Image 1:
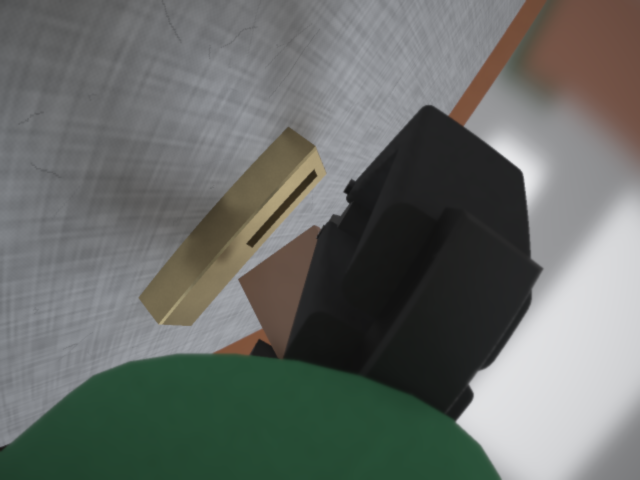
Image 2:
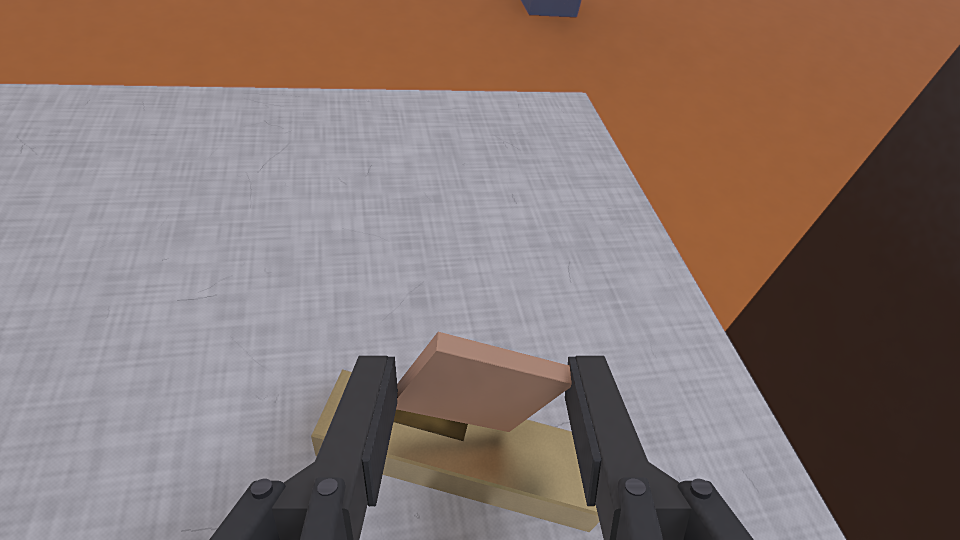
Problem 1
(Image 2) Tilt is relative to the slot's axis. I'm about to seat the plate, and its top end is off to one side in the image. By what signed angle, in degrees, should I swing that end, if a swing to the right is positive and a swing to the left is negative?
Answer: -18°

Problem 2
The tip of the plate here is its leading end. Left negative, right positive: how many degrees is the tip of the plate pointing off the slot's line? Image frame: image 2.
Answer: -18°

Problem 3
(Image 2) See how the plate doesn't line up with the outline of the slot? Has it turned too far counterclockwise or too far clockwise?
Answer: counterclockwise

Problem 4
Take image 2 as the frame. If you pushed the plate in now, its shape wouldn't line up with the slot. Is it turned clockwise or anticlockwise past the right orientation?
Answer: It's turned anticlockwise past it.

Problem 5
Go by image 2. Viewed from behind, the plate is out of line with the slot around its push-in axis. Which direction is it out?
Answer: Counterclockwise

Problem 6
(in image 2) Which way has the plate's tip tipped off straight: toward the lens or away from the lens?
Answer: Away from the lens, by 3°.

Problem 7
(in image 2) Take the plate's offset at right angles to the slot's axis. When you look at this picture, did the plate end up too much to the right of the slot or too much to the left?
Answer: right

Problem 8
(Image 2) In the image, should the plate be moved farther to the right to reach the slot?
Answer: No

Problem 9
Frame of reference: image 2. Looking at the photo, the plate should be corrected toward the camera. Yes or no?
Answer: No

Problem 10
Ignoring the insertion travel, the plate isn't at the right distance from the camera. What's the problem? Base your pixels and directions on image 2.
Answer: It's too close to the camera.
